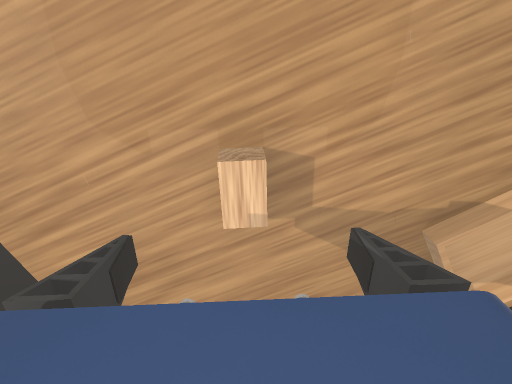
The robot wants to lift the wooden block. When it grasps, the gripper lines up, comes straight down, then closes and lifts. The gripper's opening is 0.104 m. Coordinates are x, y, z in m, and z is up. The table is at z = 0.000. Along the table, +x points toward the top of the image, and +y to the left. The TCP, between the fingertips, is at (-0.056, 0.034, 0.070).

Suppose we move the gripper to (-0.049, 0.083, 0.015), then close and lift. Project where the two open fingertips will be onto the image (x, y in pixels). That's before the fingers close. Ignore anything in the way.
(81, 190) and (246, 186)

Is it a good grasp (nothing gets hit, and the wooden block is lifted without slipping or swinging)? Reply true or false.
false

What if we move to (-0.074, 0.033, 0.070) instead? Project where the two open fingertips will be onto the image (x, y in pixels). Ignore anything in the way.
(142, 278) and (345, 270)

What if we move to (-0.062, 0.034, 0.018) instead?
(161, 208) and (321, 204)
